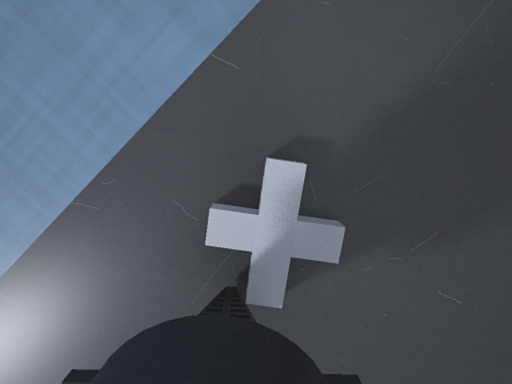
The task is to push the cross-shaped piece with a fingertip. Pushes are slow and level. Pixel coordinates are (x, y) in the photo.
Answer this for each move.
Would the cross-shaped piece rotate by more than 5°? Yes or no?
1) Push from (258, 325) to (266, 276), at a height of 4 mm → No
